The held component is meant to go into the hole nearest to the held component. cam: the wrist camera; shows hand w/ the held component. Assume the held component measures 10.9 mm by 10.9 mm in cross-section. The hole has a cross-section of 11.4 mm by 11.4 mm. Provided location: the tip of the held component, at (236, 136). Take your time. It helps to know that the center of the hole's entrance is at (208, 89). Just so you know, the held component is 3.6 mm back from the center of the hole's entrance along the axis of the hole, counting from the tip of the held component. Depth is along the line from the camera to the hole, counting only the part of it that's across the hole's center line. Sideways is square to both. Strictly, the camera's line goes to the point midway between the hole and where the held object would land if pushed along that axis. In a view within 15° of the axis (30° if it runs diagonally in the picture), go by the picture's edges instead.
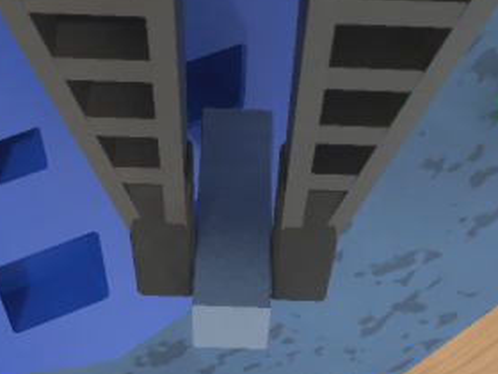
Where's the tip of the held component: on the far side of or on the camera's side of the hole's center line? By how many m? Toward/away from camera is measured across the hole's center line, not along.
Far side, 0.008 m

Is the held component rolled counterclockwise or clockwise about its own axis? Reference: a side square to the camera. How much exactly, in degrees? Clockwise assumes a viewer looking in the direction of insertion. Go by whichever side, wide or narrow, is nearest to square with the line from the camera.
0.0°

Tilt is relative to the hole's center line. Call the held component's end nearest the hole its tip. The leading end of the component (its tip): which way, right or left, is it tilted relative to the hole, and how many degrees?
Right, 25.5°

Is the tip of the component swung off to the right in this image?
Yes.

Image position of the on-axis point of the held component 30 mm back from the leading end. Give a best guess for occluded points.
(231, 297)

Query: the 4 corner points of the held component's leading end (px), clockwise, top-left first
(201, 107), (273, 110), (269, 162), (202, 159)

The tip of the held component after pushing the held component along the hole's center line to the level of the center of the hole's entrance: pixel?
(226, 120)

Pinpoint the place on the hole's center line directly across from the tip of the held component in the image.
(219, 106)
